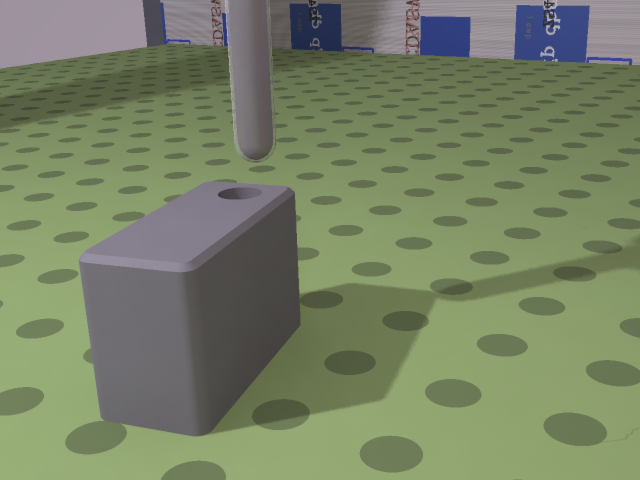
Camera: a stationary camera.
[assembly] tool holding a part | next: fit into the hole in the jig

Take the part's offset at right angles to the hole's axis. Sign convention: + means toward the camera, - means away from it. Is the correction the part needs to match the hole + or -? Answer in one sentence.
The correction is -.
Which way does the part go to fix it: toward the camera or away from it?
Away from the camera, 2.6 mm.
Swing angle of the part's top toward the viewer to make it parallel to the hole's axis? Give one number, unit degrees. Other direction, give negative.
0
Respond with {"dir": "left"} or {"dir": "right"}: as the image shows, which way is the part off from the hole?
{"dir": "right"}
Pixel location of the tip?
(256, 161)
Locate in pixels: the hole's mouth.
(239, 193)
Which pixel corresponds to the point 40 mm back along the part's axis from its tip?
(248, 19)
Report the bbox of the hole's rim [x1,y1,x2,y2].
[217, 187, 261, 199]
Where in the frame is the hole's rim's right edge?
(261, 192)
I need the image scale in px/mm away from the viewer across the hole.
0.9
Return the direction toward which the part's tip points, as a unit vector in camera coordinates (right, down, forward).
[0.03, 0.94, 0.33]
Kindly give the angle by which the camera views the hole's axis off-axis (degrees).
74°
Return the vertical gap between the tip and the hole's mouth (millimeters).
10.0 mm
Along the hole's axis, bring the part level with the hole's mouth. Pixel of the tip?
(258, 194)
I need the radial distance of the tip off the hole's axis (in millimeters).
6.1 mm
